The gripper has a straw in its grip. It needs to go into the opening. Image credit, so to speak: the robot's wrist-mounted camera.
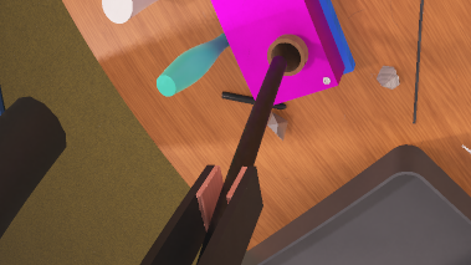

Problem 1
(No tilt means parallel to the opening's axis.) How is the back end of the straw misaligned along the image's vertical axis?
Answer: Tilted down
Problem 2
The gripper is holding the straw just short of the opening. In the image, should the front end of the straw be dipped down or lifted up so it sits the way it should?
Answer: down
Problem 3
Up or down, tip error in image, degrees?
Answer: Up 9°
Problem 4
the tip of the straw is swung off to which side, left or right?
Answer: left
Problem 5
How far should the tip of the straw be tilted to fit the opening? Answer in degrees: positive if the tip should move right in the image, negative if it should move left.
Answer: +4°
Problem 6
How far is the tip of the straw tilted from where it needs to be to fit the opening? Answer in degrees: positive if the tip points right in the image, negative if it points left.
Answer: -4°
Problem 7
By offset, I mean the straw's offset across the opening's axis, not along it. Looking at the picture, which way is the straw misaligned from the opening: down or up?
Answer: Up
